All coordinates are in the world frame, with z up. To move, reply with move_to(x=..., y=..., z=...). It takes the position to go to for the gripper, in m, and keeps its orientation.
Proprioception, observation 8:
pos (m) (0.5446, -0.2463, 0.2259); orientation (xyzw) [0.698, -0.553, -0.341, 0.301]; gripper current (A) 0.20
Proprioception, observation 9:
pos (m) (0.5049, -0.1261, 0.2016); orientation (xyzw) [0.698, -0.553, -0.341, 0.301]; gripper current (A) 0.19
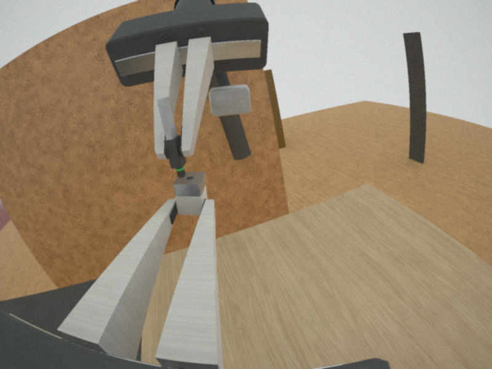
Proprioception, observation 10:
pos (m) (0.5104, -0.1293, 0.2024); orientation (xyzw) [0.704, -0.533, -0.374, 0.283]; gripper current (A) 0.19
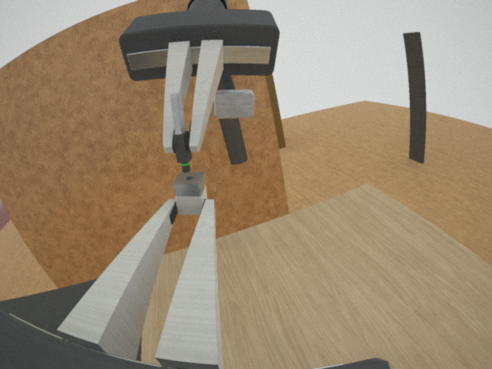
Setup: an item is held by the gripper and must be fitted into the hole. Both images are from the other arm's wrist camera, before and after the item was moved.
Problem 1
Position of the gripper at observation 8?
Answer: (0.5446, -0.2463, 0.2259)
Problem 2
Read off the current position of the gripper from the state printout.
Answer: (0.5104, -0.1293, 0.2024)
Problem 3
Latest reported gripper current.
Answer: 0.19 A
